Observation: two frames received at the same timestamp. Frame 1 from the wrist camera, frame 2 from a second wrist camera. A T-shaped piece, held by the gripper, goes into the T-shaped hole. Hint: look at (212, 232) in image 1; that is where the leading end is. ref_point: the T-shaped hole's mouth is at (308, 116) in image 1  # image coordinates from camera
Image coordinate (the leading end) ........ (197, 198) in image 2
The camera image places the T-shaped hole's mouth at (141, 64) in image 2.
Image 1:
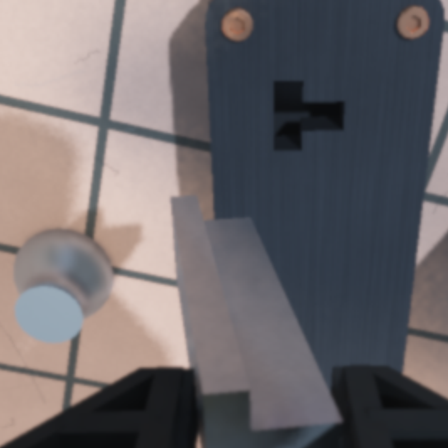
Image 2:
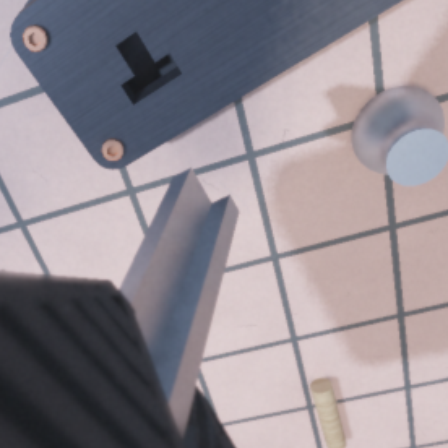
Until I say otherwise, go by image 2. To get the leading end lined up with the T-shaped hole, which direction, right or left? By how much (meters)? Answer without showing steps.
Left, 0.0099 m
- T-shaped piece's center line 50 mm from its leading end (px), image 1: (263, 408)
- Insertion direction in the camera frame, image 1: [0.01, -0.59, 0.81]
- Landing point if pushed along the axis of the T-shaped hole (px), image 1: (222, 132)
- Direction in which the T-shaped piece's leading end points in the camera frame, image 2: [0.25, -0.59, 0.77]
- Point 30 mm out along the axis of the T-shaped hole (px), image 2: (139, 115)
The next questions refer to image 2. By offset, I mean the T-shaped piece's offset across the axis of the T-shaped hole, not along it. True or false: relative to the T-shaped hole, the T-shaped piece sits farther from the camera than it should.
True
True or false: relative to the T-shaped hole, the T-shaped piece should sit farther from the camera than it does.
False
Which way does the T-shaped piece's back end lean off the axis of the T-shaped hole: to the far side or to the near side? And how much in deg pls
Near side, 3°
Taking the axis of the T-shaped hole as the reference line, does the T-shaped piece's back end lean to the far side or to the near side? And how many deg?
Near side, 3°
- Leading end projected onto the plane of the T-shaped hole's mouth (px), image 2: (188, 118)
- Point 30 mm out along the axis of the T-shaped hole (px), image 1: (318, 188)
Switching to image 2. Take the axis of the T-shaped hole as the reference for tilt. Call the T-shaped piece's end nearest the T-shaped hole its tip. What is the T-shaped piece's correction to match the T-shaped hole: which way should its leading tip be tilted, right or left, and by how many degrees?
Left, 12 degrees
